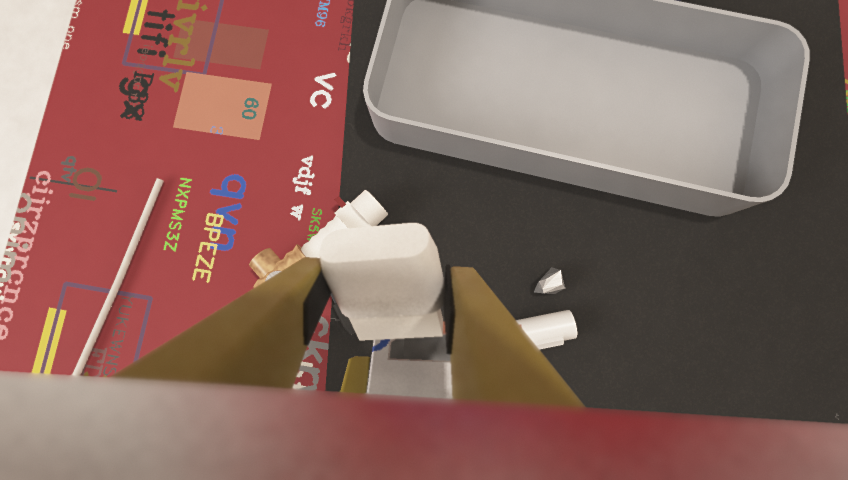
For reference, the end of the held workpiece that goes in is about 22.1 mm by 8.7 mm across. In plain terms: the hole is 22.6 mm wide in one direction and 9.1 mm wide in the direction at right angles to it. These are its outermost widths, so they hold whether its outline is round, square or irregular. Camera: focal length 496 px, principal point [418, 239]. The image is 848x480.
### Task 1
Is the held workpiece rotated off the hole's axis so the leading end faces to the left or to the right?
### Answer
right
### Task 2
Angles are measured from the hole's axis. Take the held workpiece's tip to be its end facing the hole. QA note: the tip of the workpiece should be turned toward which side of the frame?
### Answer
Left
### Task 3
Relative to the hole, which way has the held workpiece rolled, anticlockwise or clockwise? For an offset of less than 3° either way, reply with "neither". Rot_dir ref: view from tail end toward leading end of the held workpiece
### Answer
neither
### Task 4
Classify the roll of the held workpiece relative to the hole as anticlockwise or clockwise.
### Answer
clockwise
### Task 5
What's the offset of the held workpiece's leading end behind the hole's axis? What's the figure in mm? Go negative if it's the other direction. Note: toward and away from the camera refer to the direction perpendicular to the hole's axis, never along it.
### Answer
-1
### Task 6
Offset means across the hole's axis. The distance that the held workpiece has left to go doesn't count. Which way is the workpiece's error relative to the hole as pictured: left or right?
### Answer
Left
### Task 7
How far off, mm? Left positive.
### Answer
8 mm
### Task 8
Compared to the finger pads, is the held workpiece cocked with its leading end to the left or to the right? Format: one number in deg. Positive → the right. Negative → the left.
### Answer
12
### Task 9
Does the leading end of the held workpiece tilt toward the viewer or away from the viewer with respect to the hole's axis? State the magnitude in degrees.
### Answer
away, 8°
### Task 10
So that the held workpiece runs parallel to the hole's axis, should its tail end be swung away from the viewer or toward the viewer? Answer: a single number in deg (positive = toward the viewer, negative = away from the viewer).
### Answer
-8
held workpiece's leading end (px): [401, 324]
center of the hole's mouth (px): [431, 347]
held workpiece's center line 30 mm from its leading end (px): [376, 249]
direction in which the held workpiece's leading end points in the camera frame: [0.17, 0.68, 0.71]
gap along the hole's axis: 9 mm
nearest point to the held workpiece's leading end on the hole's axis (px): [432, 324]
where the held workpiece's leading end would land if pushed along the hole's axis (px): [401, 347]
